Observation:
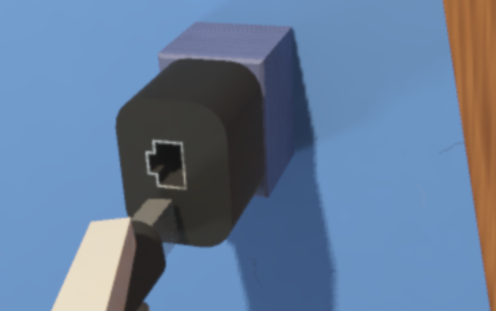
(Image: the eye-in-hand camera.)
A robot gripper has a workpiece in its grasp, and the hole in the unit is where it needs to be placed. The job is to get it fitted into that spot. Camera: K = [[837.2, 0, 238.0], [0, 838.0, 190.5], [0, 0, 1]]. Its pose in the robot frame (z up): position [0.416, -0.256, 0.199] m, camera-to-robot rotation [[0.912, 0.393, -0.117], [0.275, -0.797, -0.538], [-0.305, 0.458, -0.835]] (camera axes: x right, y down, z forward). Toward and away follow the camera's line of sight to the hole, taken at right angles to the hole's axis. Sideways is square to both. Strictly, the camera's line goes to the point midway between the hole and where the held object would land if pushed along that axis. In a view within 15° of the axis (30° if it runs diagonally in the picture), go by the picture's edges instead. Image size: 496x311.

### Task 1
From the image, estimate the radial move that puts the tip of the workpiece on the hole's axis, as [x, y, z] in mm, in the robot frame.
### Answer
[-3.1, 14.3, 0.0]
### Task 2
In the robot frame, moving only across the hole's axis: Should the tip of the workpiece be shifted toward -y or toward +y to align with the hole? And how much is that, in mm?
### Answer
14.3 mm +y
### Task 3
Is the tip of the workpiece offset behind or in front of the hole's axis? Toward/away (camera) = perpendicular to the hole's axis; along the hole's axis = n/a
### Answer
Behind
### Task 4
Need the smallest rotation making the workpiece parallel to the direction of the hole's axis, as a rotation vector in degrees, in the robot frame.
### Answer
[0, 0, 0]
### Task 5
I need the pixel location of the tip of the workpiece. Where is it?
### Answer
(164, 218)
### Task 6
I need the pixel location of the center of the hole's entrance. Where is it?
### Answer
(169, 164)
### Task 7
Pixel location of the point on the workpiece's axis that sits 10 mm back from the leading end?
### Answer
(148, 238)
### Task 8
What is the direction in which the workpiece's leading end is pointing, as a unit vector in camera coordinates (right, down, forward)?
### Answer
[0.30, -0.46, 0.83]
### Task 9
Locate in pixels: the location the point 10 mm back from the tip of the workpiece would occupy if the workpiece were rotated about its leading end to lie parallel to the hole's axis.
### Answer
(148, 238)
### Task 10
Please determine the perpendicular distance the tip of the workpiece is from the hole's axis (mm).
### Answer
14.7
